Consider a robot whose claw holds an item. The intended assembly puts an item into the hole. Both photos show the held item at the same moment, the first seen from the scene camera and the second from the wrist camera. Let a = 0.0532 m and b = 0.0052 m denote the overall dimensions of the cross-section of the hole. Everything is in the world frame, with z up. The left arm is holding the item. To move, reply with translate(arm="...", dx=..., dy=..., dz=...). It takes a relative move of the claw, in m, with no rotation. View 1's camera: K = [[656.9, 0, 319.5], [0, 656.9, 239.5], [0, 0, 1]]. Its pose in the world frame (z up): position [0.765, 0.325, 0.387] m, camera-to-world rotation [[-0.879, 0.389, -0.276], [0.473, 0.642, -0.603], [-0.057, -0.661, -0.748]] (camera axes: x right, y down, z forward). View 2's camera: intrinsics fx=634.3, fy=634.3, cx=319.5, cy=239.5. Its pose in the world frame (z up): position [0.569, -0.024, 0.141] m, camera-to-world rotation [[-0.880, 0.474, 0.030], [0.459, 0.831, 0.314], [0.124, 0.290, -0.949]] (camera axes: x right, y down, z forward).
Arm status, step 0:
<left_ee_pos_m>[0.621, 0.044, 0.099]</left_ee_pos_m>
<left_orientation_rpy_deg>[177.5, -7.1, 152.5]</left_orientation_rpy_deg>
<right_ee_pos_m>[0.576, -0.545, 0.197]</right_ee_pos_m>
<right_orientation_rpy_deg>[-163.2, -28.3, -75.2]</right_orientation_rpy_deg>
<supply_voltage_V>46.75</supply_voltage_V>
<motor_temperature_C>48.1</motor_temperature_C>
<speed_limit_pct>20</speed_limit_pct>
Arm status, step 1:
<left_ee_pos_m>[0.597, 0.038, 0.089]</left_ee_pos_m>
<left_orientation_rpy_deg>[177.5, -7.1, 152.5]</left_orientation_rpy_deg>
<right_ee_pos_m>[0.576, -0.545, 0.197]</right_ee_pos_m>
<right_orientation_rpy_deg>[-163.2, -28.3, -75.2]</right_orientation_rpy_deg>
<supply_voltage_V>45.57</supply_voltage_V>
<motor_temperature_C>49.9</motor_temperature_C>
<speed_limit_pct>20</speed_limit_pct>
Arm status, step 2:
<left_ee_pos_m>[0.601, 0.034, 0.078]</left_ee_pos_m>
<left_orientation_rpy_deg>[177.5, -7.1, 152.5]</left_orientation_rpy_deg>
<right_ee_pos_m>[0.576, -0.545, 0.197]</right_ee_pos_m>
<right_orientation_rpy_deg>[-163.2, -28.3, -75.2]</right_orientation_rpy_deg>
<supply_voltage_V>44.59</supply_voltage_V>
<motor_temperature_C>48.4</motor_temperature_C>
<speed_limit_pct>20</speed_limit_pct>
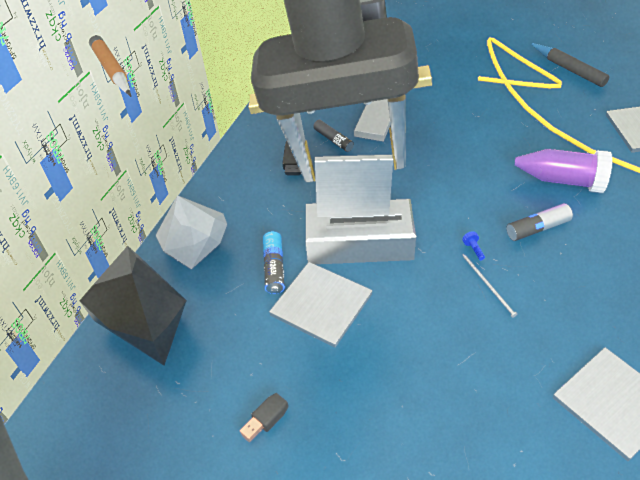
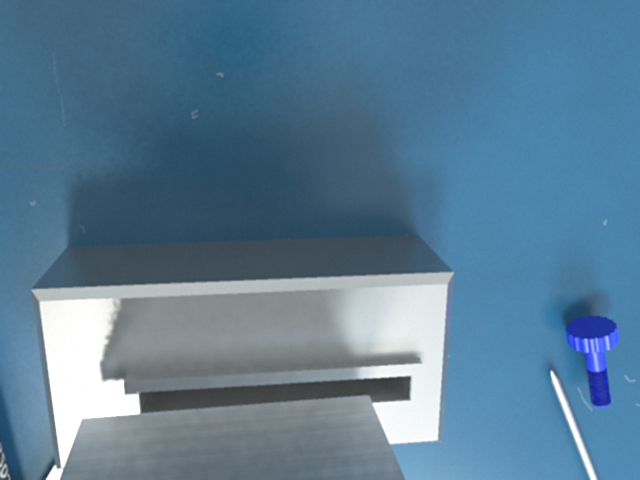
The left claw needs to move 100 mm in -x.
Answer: translate(arm="left", dx=-0.100, dy=0.000, dz=0.000)
